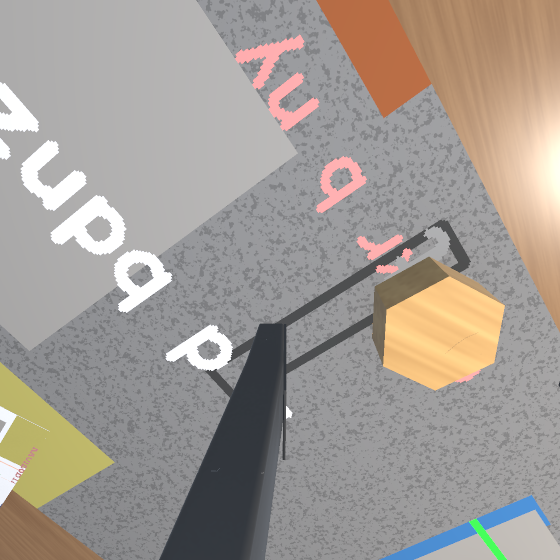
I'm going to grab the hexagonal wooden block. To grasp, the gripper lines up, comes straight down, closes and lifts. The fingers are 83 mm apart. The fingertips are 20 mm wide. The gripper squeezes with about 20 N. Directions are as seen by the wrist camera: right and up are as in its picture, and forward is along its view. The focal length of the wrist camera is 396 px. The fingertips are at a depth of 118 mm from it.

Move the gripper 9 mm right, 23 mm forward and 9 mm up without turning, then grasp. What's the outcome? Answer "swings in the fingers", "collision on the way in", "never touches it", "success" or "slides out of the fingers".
success

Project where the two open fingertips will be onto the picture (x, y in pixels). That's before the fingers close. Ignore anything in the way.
(309, 317) and (544, 320)

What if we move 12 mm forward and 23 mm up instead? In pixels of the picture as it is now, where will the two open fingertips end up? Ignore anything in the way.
(285, 277) and (540, 280)

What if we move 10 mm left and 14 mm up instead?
(251, 305) and (532, 309)
